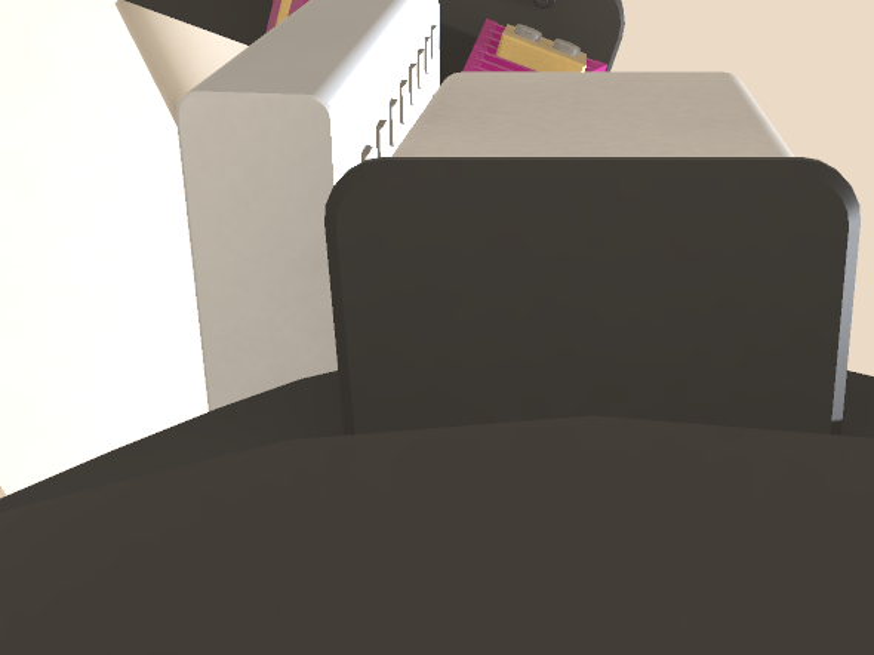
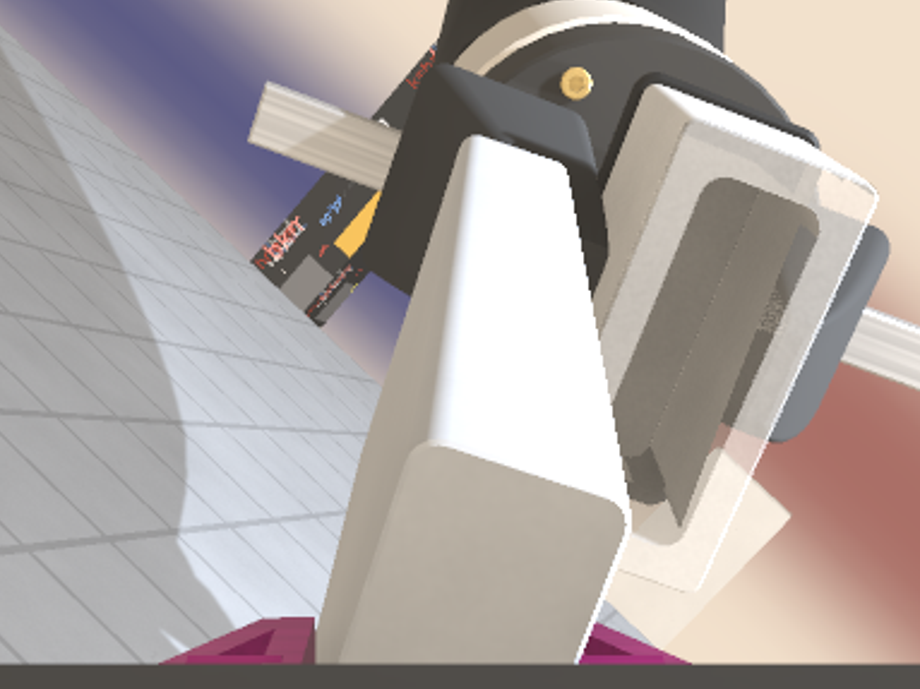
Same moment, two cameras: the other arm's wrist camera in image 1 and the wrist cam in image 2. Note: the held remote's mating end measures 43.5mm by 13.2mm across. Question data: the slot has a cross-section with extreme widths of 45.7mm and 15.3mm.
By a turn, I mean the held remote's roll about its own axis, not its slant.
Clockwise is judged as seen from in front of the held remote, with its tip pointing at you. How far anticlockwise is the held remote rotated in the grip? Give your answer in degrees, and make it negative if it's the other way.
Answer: +17.9
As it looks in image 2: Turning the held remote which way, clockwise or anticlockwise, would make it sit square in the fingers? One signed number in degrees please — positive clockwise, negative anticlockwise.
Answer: -17.9
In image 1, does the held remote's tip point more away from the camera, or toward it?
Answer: Toward
